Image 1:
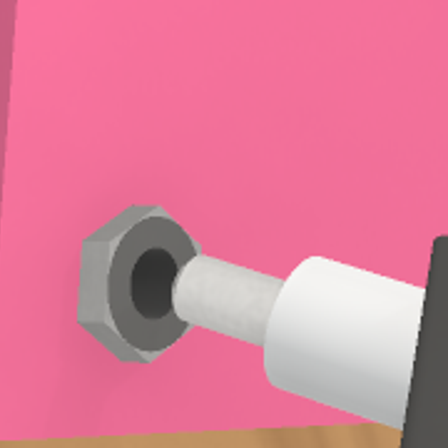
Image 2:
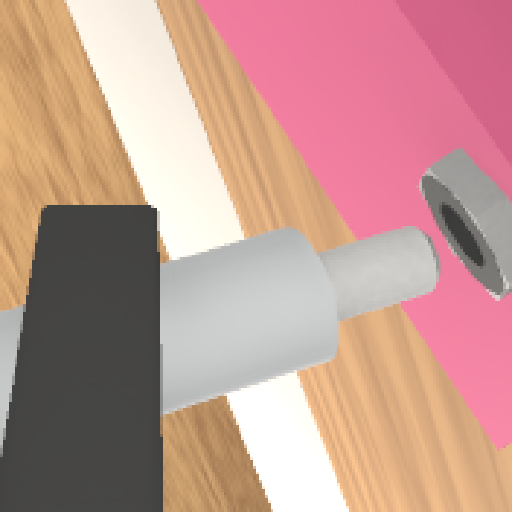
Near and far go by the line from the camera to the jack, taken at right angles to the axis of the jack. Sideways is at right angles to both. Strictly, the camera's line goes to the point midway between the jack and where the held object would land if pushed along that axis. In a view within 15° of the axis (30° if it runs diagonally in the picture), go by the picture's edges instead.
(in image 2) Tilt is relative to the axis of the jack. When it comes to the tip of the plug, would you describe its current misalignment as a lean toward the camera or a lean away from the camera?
Away
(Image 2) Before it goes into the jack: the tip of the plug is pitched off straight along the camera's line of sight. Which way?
Away from the lens
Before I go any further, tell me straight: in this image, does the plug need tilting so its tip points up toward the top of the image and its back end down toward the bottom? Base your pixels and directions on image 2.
Yes
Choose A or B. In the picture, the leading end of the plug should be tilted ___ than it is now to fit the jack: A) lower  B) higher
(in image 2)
B
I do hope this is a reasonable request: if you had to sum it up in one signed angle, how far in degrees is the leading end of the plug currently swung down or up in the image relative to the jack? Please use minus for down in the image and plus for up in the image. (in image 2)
-14°
